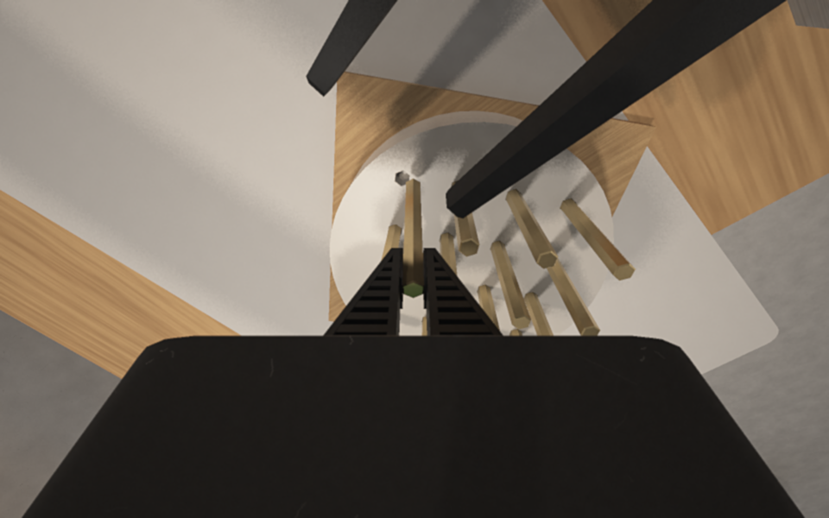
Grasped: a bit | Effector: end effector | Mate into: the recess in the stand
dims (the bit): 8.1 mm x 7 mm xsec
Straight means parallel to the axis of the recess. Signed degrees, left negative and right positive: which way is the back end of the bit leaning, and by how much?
+4°

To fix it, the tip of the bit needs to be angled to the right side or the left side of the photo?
It needs to be angled to the right side.

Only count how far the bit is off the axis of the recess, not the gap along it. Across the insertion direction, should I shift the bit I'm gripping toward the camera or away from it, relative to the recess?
I should shift it away from the camera.

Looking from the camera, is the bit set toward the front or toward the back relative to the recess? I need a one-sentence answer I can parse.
It is set toward the front.

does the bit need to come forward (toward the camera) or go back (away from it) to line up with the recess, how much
back, 1.5 mm

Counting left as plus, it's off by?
-6.1 mm

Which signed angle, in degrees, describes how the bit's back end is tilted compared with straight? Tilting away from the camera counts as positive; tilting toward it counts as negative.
+7°

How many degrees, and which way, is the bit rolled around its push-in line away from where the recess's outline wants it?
9° counterclockwise.

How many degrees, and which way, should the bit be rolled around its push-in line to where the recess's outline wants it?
9° clockwise.

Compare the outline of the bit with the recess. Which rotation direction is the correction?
Clockwise
